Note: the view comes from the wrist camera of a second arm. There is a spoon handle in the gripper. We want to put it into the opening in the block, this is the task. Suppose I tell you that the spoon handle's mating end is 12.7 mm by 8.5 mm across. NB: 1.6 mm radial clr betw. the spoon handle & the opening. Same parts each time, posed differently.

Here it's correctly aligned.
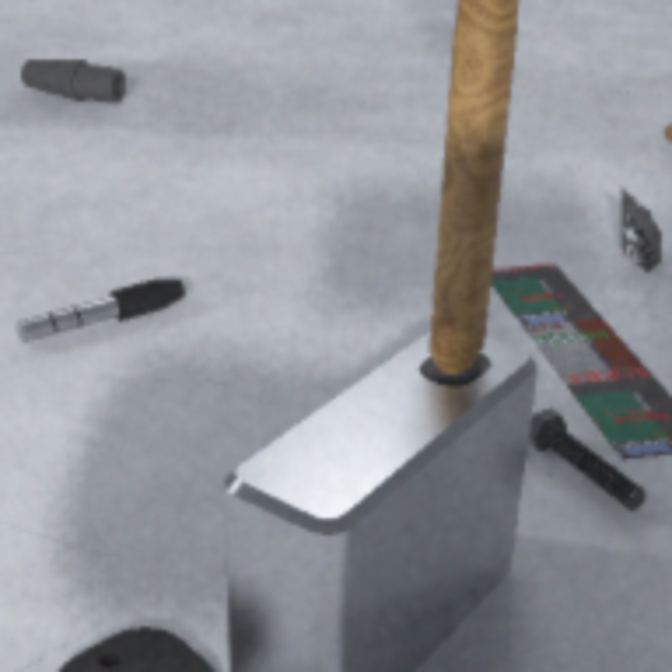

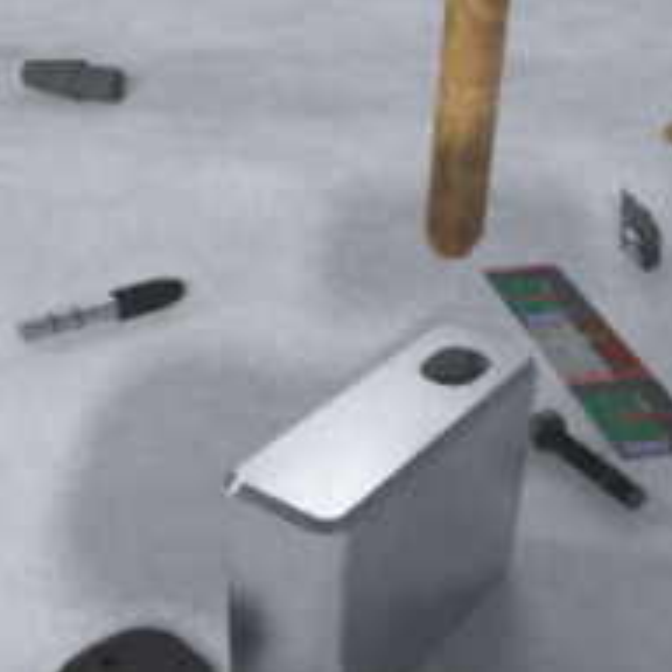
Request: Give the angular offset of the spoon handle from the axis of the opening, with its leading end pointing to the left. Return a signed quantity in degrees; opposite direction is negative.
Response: 1
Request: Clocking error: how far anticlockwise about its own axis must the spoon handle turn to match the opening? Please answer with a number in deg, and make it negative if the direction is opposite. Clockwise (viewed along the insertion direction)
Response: 1
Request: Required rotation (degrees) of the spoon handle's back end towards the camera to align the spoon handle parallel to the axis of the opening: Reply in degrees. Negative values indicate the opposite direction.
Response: 10
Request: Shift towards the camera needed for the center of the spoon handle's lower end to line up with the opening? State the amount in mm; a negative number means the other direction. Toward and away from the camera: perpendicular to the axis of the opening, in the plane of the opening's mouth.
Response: -4
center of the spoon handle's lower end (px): (451, 254)
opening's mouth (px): (455, 366)

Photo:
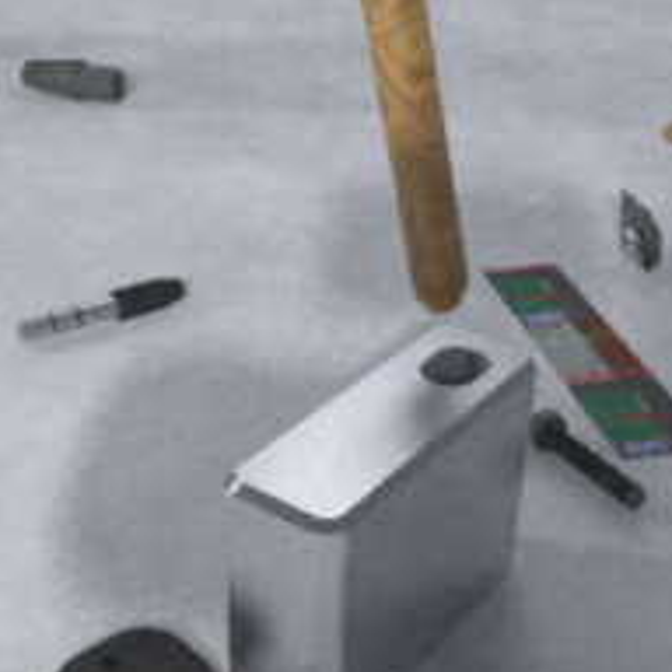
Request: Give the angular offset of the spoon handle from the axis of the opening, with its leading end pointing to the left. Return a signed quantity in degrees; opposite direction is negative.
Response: -14
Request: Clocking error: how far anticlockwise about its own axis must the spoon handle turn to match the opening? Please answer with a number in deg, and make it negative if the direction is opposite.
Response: 0
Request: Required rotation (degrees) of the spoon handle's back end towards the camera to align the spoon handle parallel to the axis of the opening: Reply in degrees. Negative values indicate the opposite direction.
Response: 8
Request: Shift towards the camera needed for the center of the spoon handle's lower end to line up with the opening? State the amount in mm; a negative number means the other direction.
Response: 3
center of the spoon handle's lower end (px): (444, 307)
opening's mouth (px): (455, 366)

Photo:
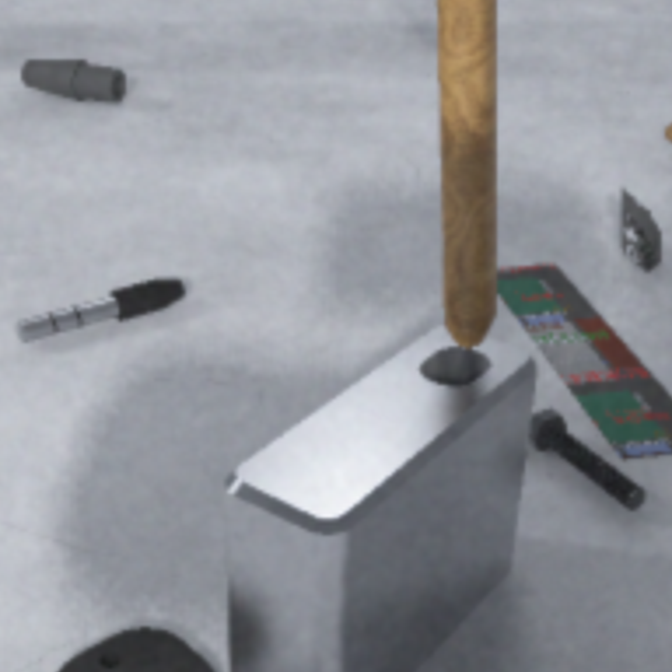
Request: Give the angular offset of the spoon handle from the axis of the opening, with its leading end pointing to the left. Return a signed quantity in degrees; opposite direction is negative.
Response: -6
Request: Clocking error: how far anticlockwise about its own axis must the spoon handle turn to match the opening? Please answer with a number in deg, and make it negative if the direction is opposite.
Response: -13
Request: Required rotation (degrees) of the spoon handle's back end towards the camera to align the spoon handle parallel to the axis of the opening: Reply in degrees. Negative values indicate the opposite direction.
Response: 3
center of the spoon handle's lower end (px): (470, 338)
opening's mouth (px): (455, 366)

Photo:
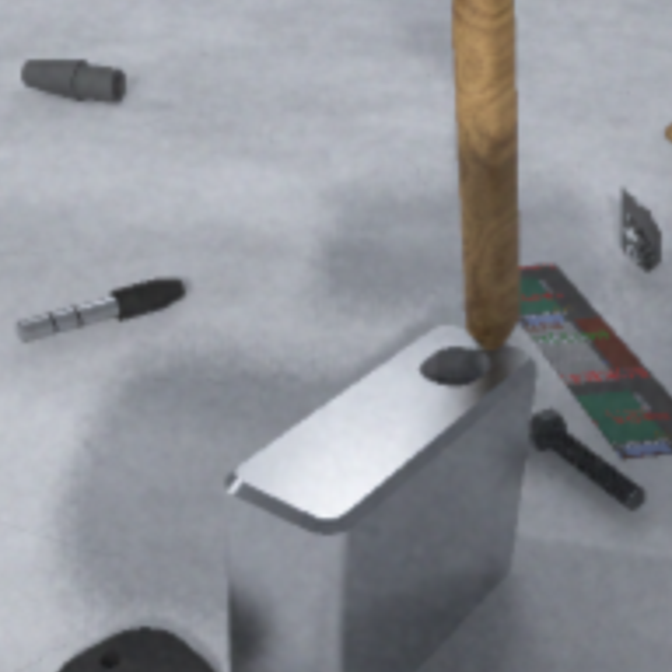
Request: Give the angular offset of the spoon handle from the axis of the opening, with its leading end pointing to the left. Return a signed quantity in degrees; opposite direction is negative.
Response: -7
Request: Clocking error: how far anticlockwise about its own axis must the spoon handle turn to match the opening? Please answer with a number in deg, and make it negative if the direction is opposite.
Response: 1
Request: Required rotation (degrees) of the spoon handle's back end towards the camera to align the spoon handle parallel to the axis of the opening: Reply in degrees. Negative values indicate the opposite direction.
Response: -6
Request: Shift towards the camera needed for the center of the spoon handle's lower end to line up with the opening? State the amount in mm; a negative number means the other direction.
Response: 11
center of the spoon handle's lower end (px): (493, 338)
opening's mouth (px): (455, 366)
